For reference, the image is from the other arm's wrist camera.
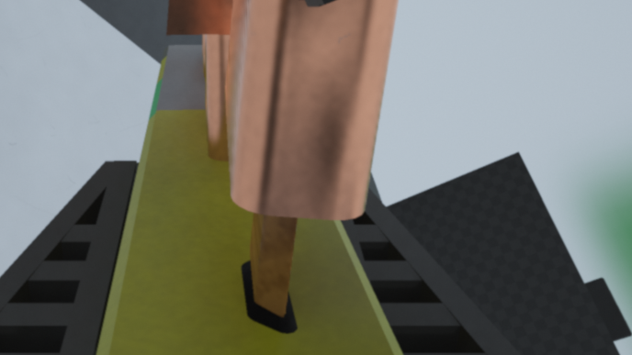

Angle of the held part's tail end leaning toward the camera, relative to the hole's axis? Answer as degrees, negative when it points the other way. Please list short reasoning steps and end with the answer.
Leading end at (264, 277)
10 mm back along its center line: (279, 151)
If it were straight, that would be at (265, 148)
The difference has a component of 1.6 px toward the camera
At about 4.59 px/mm, that's 1.6 / 4.59 = 0.3 mm
Its tail end leans asin(0.3 / 10) = 2° that way, so its leading end points away from the camera
So: +2
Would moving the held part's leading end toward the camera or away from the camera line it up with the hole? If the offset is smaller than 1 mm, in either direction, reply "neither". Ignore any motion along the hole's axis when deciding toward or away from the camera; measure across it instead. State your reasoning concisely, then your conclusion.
Leading end at (264, 277), hole at (265, 288)
Gap along the axis ≈ 0.8 mm
Pushed straight in, it lands at (264, 286)
Its miss has a component of 2.2 px away from the camera
Scale that way ≈ 6.82 px/mm
Offset = 2.2 / 6.82 = 0.3 mm
So: neither
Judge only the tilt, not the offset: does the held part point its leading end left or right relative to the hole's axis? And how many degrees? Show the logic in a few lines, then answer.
Leading end at (264, 277)
10 mm back along its center line: (279, 151)
If it were straight, that would be at (265, 148)
The difference has a component of 13.9 px right
At about 14.37 px/mm, that's 13.9 / 14.37 = 1.0 mm
Its tail end leans asin(1.0 / 10) = 6° that way, so its leading end points left
So: left, 6 degrees
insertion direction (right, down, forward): [0.01, 0.96, 0.27]
